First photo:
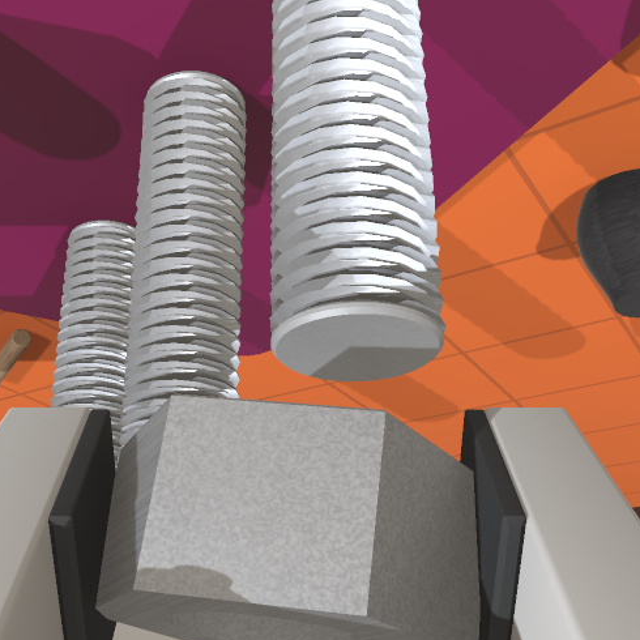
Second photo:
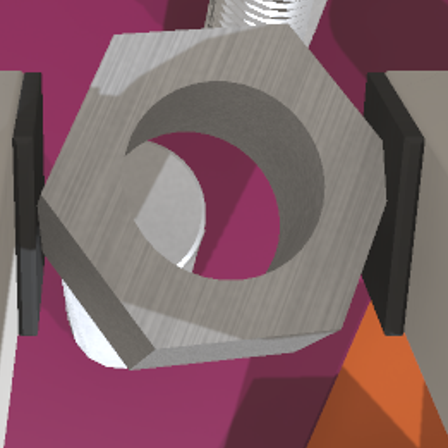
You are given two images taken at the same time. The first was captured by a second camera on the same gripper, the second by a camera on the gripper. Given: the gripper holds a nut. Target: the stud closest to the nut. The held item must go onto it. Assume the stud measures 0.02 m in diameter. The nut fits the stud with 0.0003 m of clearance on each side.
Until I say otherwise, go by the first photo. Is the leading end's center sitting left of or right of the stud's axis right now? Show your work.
Leading end at [298, 461], stud at [357, 350]
Gap along the axis ≈ 14.3 mm
Pushed straight on, it lands at [297, 332]
Its miss has a component of 59.5 px left
Scale that way ≈ 9.2 px/mm
Offset = 59.5 / 9.2 = 6.5 mm
So: Left
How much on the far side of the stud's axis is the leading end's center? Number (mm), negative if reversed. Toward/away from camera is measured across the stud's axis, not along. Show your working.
The first photo: leading end at [298, 461], stud at [357, 350]
The second photo: leading end at [191, 218], stud at [129, 210]
Let g be the gap along the axis, d the offset away from the first photo's camera, and s the offset to the right in the first photo
s ≈ -6.5 mm
In the first photo it looks 10.9 mm out along the axis: 0.91 g + 0.41 d + 0.01 s = 10.9
In the second photo it looks -0.4 mm out along the axis: 0.25 g + 0.96 d - 0.12 s = -0.4
Solving: g = 14.3 mm, d = -4.9 mm
So: -4.9
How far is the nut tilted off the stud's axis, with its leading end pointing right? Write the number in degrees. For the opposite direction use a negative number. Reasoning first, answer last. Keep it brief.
Leading end at [298, 461]
10 mm back along its center line: [284, 560]
If it were straight, that would be at [298, 561]
The difference has a component of 13.6 px left
At about 10.43 px/mm, that's 13.6 / 10.43 = 1.3 mm
Its back end leans asin(1.3 / 10) = 7° that way, so its leading end points right
So: +7
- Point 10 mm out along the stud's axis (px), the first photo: [360, 435]
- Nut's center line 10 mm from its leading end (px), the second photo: [210, 196]
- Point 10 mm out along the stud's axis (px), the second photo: [130, 188]
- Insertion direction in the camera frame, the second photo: [0.00, 0.30, 0.95]
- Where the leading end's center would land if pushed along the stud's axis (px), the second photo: [183, 247]
